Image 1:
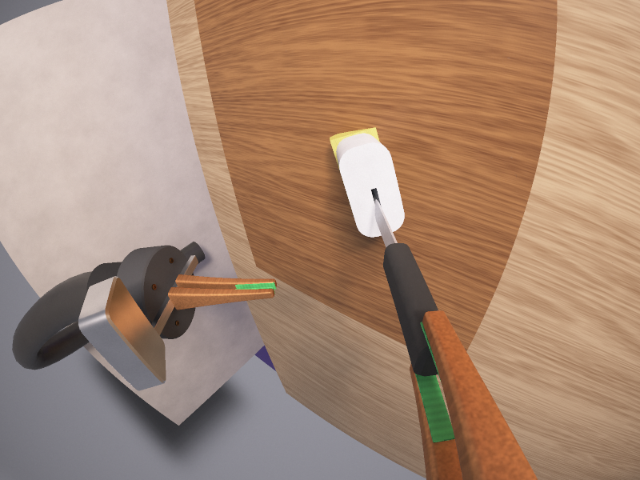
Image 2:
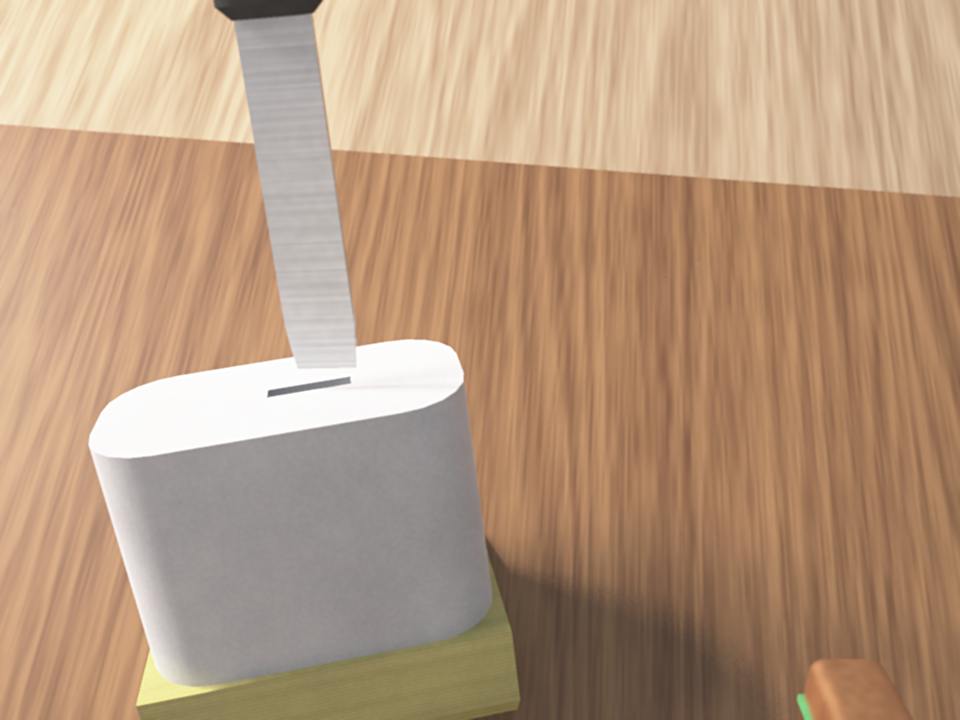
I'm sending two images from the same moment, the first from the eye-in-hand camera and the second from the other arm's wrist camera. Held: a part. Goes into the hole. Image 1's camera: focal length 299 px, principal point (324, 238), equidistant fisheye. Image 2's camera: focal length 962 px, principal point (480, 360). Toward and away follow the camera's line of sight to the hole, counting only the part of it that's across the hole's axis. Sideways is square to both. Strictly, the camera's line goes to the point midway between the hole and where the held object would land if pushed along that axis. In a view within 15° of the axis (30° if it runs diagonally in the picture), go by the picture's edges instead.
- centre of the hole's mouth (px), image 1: (376, 199)
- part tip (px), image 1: (375, 207)
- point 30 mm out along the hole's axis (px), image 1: (385, 218)
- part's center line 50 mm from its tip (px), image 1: (392, 248)
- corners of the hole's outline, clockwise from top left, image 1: (370, 189), (376, 187), (381, 208), (376, 210)
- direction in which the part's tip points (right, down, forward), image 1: [-0.01, -0.49, 0.87]
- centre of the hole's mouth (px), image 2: (309, 386)
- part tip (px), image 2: (327, 368)
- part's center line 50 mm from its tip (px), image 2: (279, 58)
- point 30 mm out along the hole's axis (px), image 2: (275, 215)
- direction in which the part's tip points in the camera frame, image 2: [0.08, 0.92, 0.37]
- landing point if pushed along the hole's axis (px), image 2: (330, 387)
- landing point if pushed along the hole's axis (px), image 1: (374, 205)
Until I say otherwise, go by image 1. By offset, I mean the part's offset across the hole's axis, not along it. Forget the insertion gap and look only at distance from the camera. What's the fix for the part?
Move it toward the camera.
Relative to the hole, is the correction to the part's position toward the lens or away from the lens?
Toward the lens
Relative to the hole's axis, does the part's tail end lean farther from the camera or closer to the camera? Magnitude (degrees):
farther, 2 degrees
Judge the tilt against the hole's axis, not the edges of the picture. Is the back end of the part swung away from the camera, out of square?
Yes
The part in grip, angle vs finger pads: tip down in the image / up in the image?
up
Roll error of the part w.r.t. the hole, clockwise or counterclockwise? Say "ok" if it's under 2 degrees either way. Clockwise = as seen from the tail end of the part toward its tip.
clockwise
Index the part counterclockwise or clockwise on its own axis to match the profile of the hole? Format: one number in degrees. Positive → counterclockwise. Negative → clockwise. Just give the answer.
18
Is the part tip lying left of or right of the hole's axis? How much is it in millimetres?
left, 3 mm
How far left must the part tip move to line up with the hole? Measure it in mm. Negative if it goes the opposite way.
-3
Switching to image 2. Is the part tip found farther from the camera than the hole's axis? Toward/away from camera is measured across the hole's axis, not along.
no
